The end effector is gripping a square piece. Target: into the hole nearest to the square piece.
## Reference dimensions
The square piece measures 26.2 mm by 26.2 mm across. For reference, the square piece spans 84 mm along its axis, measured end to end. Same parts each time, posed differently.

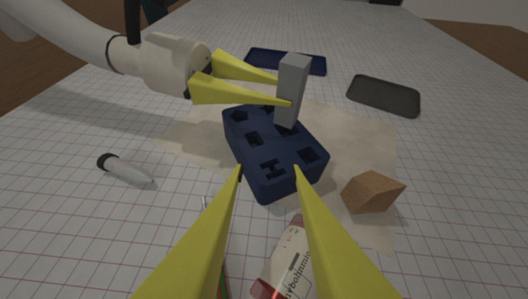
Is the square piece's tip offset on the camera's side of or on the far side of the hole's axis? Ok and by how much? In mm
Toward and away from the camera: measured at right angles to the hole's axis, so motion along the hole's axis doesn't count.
Far side, 5.2 mm

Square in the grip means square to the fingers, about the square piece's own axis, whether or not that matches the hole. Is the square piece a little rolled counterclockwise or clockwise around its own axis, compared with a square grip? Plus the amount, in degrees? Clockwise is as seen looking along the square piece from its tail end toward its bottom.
Clockwise, 13°

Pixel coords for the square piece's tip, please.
(285,120)

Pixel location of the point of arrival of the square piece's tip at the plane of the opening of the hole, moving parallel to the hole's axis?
(284,125)

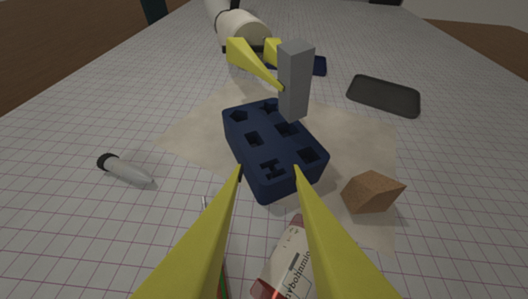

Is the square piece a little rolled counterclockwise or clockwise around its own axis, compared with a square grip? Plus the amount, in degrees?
0°

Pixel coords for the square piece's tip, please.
(292,113)

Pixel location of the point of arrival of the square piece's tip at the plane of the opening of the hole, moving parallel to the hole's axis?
(289,129)

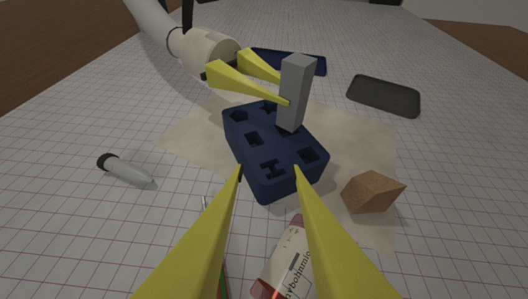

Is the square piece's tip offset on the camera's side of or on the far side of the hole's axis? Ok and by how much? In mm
Camera's side, 2.5 mm

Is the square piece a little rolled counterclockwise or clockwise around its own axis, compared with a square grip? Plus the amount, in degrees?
Counterclockwise, 1°

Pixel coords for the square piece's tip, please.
(289,123)

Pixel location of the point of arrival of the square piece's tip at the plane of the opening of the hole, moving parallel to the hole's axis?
(287,130)

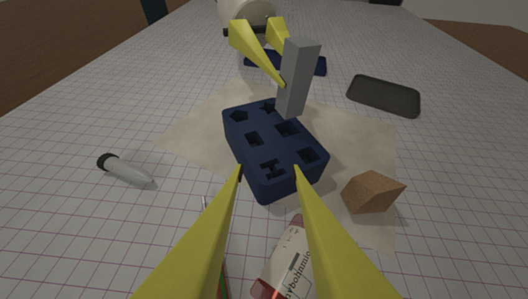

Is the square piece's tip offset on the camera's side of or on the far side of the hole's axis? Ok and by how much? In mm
Far side, 4.2 mm

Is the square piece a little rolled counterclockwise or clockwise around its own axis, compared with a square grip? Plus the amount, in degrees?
0°

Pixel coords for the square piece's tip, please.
(288,111)

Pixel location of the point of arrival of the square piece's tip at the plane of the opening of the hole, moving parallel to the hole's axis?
(285,126)

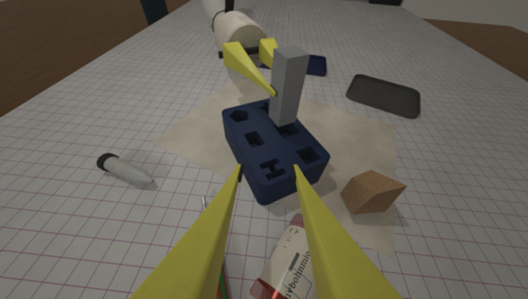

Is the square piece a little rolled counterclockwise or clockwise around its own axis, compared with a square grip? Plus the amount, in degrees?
Counterclockwise, 1°

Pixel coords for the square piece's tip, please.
(281,118)

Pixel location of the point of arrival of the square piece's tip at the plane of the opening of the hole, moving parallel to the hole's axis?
(280,128)

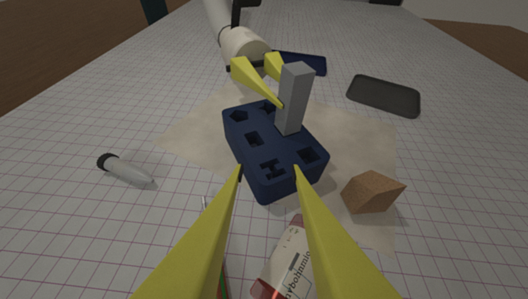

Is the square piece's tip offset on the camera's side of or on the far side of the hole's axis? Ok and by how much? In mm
0.0 mm

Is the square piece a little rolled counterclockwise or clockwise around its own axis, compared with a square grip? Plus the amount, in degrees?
0°

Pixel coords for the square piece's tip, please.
(286,127)

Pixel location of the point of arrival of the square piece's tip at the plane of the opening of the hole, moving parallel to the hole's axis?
(286,128)
